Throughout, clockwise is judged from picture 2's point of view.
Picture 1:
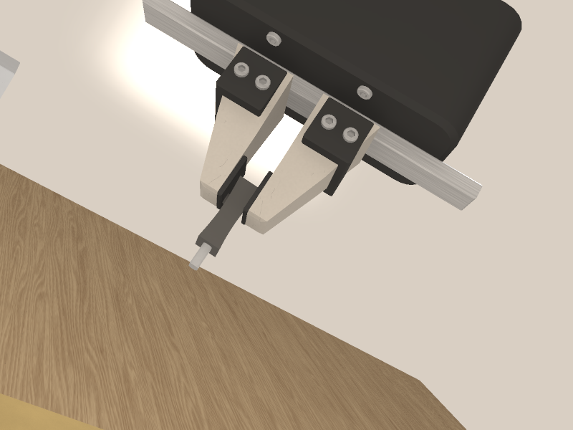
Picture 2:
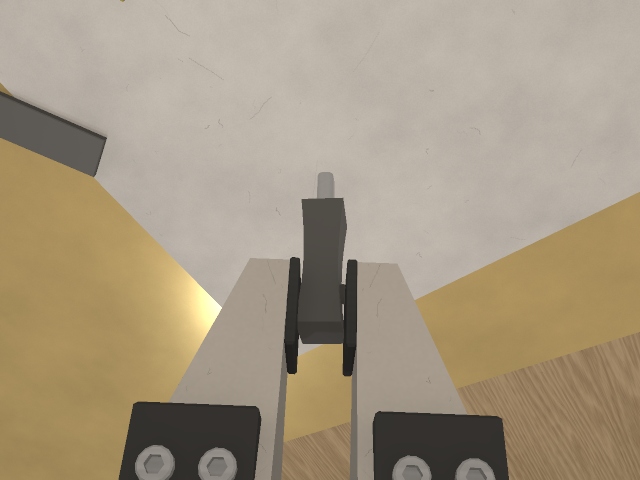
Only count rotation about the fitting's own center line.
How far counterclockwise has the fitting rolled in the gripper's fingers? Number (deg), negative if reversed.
6.4
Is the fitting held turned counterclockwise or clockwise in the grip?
Counterclockwise
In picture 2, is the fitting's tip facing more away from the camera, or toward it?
Away
